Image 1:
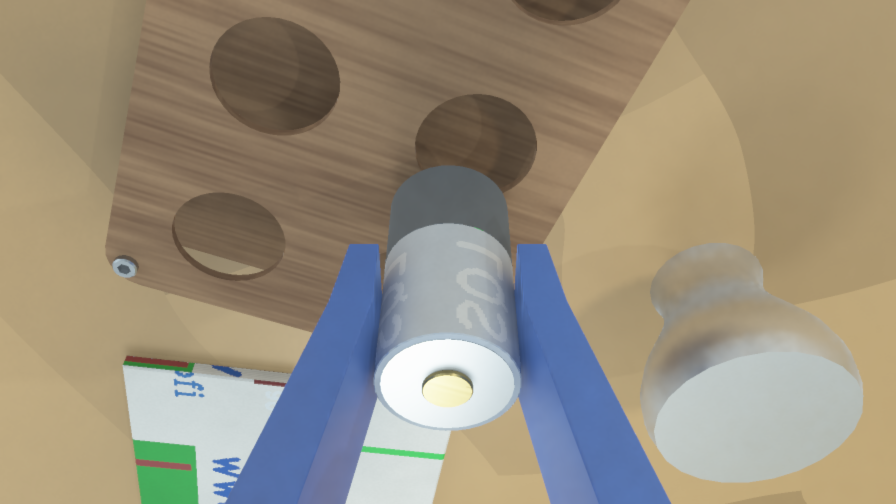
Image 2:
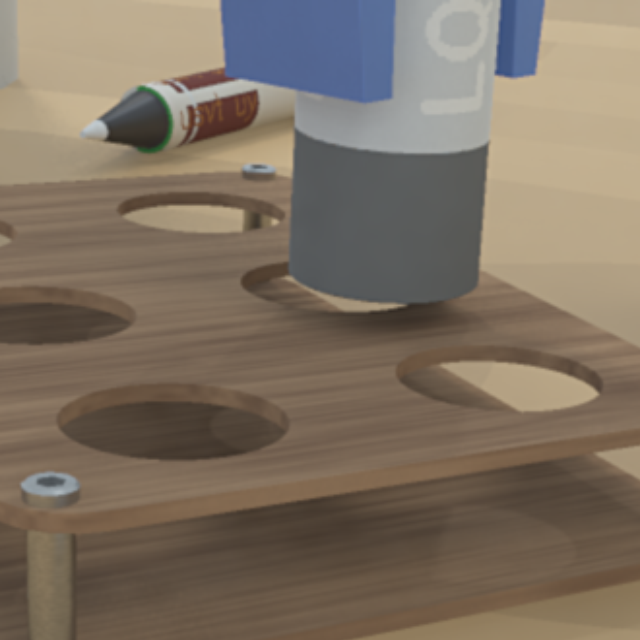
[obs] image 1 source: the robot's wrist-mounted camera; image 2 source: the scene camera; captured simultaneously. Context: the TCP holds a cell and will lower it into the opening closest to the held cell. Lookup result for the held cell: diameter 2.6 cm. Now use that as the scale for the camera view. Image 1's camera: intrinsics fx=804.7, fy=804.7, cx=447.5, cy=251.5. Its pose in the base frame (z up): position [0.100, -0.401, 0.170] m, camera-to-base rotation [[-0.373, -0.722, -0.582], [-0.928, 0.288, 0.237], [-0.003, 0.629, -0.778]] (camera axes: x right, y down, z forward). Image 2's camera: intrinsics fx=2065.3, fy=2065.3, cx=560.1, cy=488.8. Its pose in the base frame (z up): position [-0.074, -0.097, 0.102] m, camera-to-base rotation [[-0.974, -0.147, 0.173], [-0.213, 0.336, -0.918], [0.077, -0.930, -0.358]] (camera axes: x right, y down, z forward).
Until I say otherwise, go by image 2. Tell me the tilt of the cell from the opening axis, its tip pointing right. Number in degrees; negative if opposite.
-1
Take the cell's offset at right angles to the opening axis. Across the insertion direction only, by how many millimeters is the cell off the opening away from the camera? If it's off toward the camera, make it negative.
-12.9 mm
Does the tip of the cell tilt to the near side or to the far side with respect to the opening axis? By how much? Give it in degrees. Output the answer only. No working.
Far side, 1 degree
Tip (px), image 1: x=449, y=213
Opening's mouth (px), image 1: x=475, y=149
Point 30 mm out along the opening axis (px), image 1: x=479, y=233
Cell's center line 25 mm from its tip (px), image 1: x=448, y=289
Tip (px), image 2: x=383, y=277
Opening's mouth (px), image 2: x=333, y=284
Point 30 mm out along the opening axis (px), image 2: x=341, y=75
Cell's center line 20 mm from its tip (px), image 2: x=392, y=133
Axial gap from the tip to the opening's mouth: 5.1 mm
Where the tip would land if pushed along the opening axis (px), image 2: x=381, y=313
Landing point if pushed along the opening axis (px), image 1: x=449, y=199
